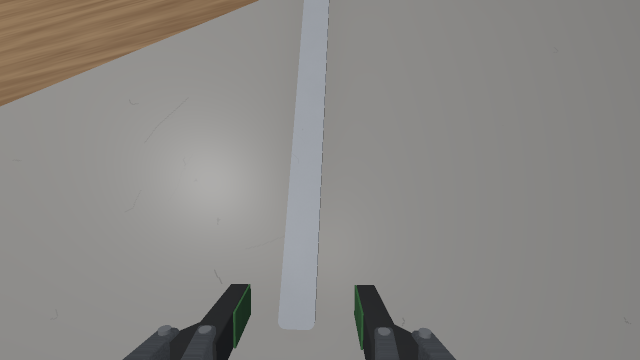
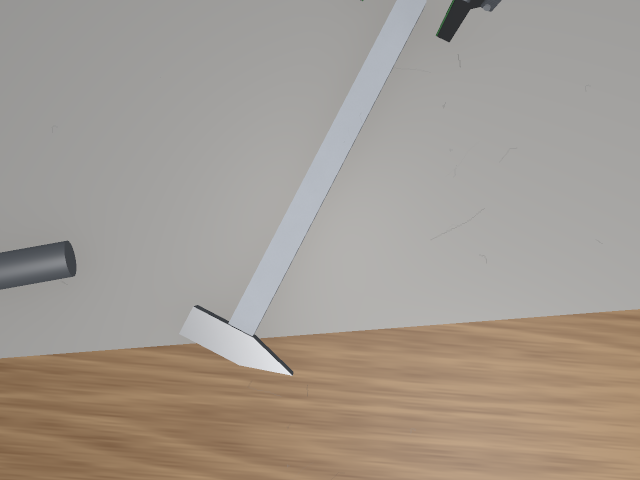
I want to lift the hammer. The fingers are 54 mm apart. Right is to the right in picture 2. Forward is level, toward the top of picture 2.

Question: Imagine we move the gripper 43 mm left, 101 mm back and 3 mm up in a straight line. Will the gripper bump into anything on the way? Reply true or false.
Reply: false
